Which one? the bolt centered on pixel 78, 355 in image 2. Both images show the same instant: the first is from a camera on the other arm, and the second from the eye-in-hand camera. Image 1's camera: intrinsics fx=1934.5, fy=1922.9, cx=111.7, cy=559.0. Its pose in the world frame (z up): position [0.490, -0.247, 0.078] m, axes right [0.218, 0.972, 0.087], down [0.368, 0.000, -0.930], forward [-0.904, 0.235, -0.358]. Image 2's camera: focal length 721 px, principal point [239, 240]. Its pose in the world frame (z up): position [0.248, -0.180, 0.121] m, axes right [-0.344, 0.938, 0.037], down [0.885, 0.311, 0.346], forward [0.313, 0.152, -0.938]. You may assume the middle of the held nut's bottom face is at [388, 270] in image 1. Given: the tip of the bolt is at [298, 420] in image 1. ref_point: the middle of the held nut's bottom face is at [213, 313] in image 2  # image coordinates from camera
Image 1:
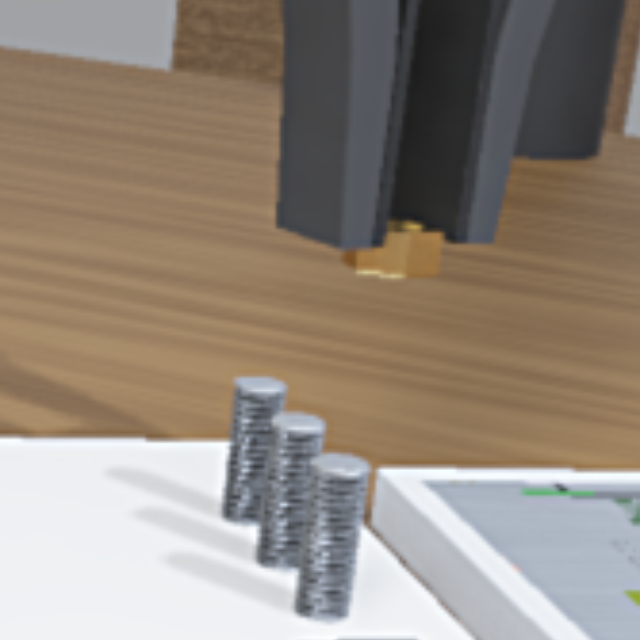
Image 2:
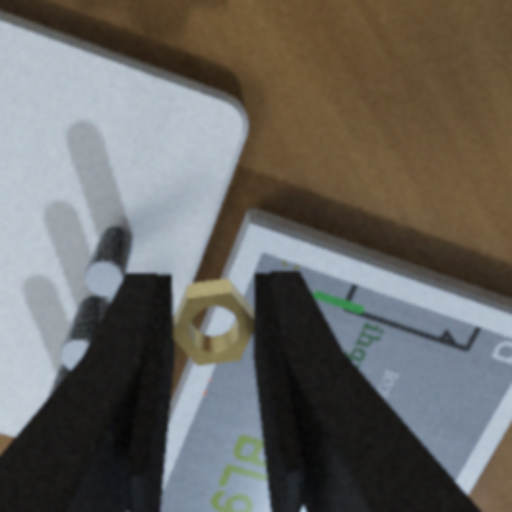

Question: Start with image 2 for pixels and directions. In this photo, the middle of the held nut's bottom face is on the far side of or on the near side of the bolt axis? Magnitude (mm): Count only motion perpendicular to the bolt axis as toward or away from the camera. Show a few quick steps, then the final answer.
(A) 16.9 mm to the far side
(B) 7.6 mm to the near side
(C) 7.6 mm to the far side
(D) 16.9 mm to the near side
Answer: Image 2: leading end at [213, 313], bolt at [78, 355]
Image 1: leading end at [388, 270], bolt at [298, 420]
Let g be the gap along the axis, d the offset away from image 2's camera, and s the offset to the right in image 2
s ≈ 17.8 mm
In image 2 it looks -10.5 mm out along the axis: 0.51 g + 0.85 d - 0.13 s = -10.5
In image 1 it looks 18.1 mm out along the axis: 0.96 g - 0.25 d + 0.13 s = 18.1
Solving: g = 12.1 mm, d = -16.9 mm
Final answer: D
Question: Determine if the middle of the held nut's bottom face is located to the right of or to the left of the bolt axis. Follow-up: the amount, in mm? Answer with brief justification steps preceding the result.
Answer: Leading end at [213, 313], bolt at [78, 355]
Gap along the axis ≈ 12.1 mm
Pushed straight on, it lands at [212, 278]
Its miss has a component of 117.0 px right
Scale that way ≈ 6.59 px/mm
Offset = 117.0 / 6.59 = 17.8 mm
Final answer: 17.8 mm right
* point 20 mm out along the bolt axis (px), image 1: [323, 231]
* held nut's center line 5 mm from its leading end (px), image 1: [394, 226]
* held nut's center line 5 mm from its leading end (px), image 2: [214, 329]
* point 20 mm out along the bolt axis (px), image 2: [52, 432]
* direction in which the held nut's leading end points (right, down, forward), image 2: [-0.06, -0.31, 0.95]
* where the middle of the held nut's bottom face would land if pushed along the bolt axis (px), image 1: [374, 372]
